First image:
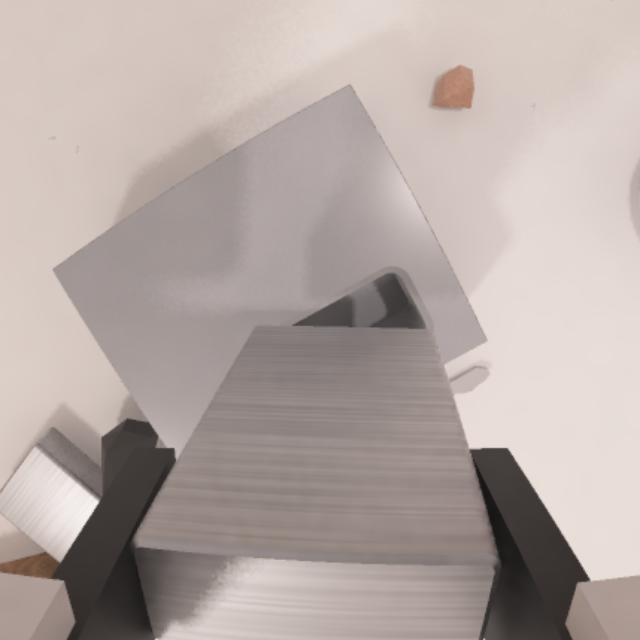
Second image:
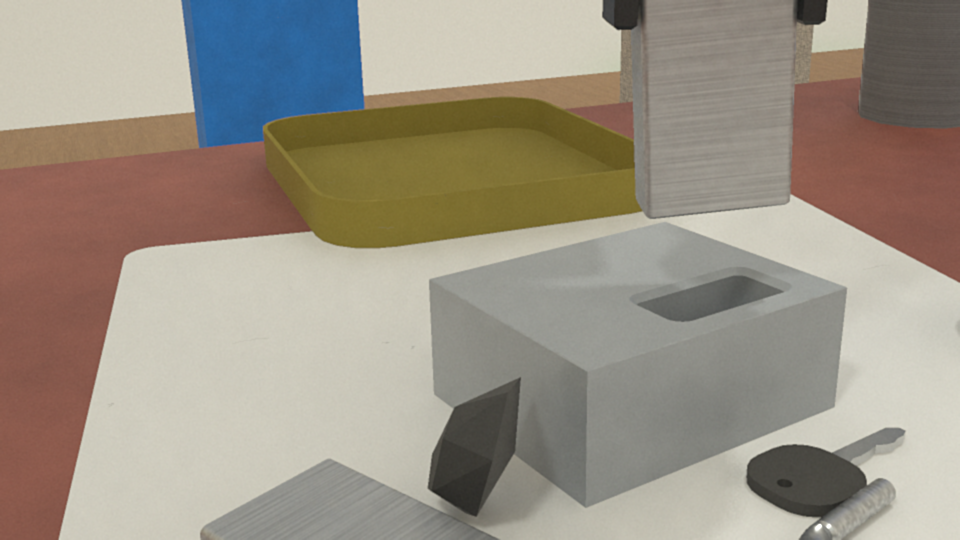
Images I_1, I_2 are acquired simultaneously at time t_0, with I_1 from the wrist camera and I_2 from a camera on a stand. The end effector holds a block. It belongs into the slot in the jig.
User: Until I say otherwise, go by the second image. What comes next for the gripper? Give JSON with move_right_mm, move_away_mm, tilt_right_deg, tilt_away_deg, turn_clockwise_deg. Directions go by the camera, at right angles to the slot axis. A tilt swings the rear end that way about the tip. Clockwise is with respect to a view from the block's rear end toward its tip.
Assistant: {"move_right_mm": 1.4, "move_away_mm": -1.5, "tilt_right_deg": 3, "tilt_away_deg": 5, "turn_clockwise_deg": -29}

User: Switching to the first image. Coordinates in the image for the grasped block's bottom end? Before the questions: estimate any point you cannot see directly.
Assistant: [342, 362]

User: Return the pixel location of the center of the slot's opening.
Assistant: [343, 340]

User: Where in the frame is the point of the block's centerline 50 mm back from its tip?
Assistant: [327, 488]

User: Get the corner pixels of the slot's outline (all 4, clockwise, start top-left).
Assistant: [255, 346], [397, 269], [431, 333], [292, 406]

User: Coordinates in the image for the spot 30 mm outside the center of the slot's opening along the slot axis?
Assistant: [347, 375]

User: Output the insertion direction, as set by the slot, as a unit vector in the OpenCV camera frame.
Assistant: [0.03, -0.30, 0.95]

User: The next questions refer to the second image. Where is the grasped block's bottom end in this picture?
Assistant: [711, 201]

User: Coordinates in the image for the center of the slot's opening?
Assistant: [711, 292]

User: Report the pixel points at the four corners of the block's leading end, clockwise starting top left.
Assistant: [638, 199], [770, 185], [788, 204], [649, 219]

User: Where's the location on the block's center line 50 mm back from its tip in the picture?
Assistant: [711, 20]

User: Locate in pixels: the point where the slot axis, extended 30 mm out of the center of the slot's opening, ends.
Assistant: [717, 190]

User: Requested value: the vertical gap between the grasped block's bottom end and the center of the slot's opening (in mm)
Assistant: 26 mm

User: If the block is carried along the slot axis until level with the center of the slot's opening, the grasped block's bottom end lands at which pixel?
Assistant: [706, 290]

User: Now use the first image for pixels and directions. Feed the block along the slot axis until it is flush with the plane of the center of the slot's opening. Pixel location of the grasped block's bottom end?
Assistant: [339, 333]

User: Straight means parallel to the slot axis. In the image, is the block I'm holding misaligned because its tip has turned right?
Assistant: Yes

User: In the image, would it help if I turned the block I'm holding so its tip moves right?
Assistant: No
